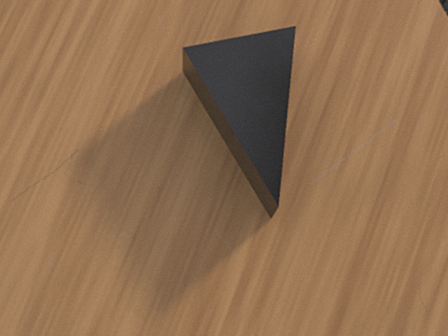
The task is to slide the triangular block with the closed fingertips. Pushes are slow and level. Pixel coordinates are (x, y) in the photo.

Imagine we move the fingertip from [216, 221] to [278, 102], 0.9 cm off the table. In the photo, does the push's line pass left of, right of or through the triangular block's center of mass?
Right of it

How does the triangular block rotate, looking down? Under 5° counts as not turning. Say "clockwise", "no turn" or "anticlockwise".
anticlockwise
